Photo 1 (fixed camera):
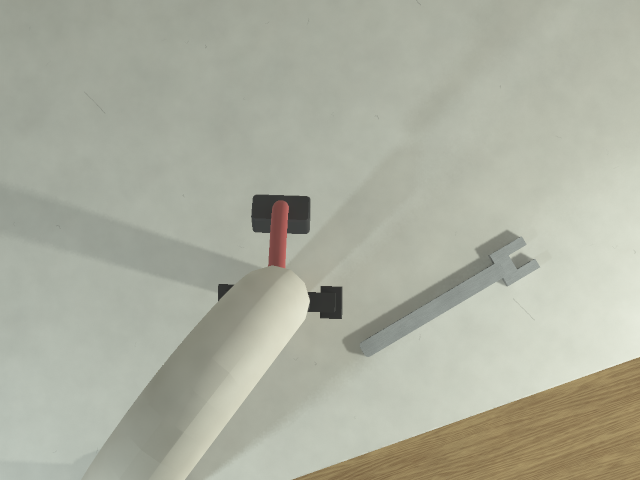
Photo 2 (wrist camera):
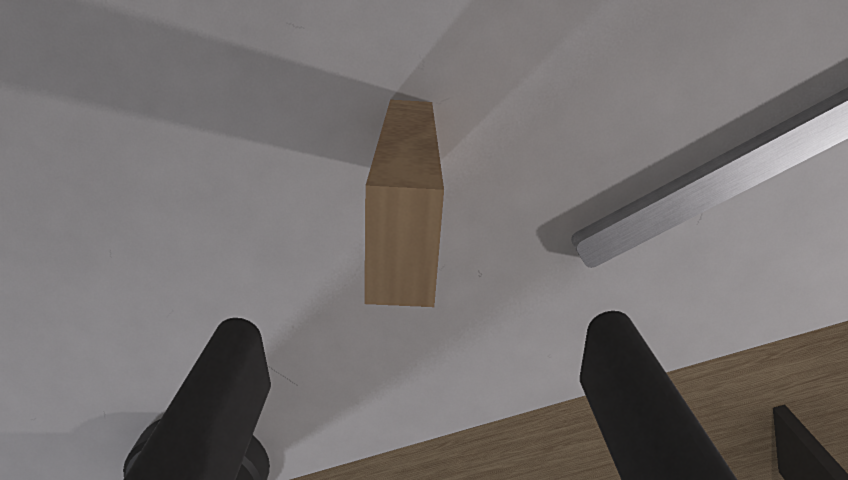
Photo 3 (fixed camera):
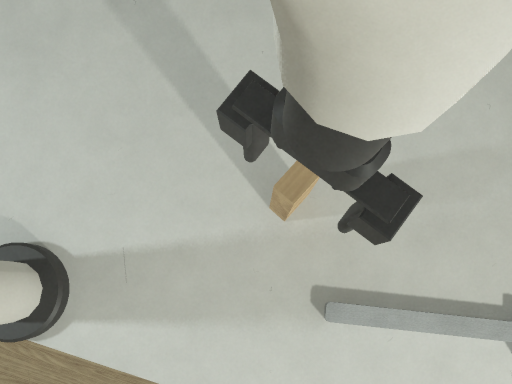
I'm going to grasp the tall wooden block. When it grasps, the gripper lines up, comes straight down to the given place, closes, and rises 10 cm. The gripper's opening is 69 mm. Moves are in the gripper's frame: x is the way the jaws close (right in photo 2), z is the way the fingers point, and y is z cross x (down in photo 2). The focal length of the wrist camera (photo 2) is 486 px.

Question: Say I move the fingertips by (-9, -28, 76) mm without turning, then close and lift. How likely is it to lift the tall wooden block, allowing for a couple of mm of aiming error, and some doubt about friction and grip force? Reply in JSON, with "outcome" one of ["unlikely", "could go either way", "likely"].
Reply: {"outcome": "likely"}

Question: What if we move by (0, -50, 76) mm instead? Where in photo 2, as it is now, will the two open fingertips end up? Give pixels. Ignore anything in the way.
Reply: (309, 71) and (529, 68)

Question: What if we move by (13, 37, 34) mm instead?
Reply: (357, 378) and (575, 374)

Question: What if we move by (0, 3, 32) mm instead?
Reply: (300, 293) and (546, 288)
